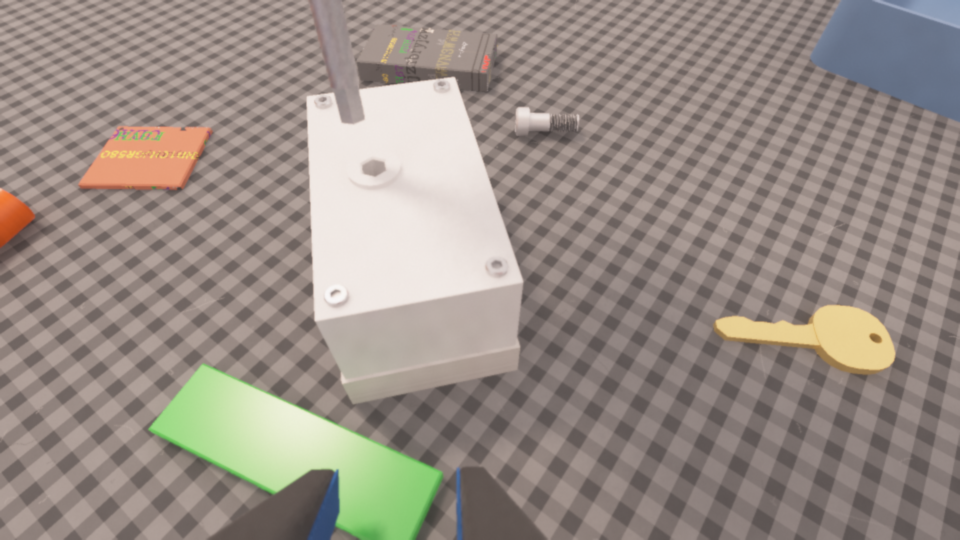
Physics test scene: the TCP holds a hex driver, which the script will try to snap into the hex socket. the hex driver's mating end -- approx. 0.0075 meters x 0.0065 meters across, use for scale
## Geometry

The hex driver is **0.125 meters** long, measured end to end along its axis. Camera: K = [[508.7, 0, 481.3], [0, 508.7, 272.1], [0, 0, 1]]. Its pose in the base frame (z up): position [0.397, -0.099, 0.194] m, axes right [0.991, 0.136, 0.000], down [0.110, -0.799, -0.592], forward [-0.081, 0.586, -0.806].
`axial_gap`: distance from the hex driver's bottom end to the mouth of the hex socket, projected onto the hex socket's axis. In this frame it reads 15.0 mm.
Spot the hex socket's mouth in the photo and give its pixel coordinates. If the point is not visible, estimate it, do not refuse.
(373, 166)

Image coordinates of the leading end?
(353, 119)

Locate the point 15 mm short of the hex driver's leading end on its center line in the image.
(340, 64)

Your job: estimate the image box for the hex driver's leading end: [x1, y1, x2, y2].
[343, 114, 363, 124]

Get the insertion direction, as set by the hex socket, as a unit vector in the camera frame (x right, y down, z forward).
[0.00, 0.59, 0.81]

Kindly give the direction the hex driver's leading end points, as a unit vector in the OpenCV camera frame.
[0.05, 0.73, 0.68]

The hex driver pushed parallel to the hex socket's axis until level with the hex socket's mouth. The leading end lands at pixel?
(363, 161)

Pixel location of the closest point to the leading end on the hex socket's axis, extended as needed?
(364, 124)

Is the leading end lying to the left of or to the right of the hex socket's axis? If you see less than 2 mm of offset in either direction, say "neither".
Left

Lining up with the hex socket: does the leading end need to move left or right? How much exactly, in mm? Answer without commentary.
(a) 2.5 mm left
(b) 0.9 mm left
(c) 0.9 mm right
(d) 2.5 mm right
d

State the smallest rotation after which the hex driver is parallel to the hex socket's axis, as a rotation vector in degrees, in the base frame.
[10, 4, 0]

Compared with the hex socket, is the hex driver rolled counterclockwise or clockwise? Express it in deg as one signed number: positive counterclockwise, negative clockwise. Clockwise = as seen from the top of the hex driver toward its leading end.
0

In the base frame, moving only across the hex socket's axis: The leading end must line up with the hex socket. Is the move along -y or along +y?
-y

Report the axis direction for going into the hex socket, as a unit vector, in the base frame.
[0.00, 0.00, -1.00]

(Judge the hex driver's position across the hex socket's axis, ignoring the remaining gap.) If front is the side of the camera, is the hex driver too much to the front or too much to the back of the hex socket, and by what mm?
Too much to the back, 2.9 mm.

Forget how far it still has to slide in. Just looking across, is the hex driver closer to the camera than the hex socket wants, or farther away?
farther away

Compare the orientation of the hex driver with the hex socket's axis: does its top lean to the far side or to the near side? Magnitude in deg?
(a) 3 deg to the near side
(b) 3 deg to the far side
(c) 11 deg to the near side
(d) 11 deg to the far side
d

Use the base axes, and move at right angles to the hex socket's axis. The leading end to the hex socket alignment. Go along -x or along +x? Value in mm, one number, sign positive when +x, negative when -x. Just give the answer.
3.5

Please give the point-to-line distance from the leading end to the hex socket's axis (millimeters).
3.8
